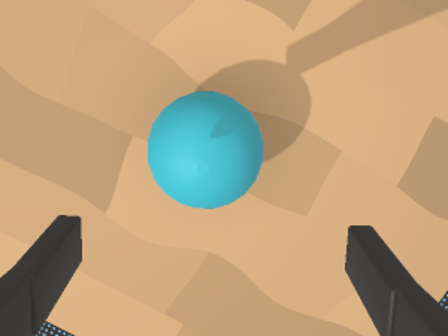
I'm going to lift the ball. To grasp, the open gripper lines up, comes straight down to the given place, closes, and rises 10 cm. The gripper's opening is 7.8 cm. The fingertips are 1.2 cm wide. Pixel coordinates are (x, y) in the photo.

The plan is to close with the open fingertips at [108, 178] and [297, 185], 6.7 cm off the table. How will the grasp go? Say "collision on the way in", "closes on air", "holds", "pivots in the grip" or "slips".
closes on air
